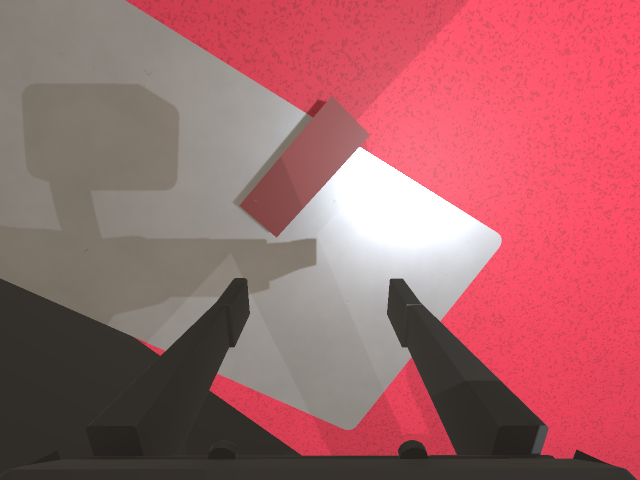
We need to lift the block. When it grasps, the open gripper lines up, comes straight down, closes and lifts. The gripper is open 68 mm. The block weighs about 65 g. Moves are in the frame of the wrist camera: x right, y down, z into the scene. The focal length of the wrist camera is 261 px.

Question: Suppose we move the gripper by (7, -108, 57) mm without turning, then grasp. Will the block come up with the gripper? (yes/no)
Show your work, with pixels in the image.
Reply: Open fingertips: (281, 125) and (377, 126)
Their height above the table: 11 mm
Way in: clear.
The fingers overlap it by 10 mm from their tips.
Width at the pads: 49 mm
Once gripped, the pads press on it about 15° from head-on.
Weight: about 65 g
Center of mass: (303, 171), 38 mm horizontally from the middle of where it's gripped
The pads can hold that.
Answer: yes

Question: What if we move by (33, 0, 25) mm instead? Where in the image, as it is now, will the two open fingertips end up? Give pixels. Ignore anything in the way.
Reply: (316, 287) and (432, 287)

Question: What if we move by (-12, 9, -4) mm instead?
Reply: (221, 316) and (365, 316)

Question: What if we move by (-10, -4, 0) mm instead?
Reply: (229, 288) and (368, 288)

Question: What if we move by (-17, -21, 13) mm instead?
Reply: (224, 252) and (350, 253)
